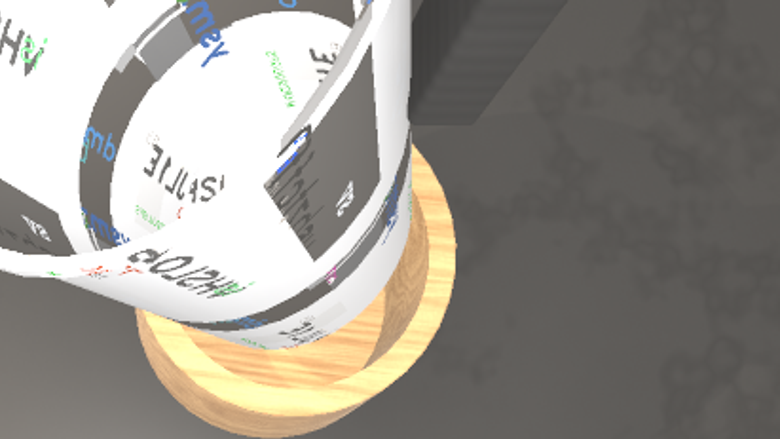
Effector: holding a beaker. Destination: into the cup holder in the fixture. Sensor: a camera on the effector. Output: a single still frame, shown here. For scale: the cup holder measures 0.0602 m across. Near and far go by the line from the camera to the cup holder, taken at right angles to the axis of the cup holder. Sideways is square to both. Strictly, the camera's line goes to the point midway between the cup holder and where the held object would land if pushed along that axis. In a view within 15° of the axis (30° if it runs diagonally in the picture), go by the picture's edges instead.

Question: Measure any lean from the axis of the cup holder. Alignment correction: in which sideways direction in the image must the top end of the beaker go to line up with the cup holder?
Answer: Right
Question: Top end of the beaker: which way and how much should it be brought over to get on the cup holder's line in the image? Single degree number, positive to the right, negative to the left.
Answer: 24°
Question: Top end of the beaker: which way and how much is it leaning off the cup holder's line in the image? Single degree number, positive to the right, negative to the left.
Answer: -24°
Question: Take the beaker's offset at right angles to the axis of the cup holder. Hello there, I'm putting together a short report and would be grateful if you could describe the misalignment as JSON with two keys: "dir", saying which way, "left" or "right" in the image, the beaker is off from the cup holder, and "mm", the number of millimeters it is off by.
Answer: {"dir": "left", "mm": 4}
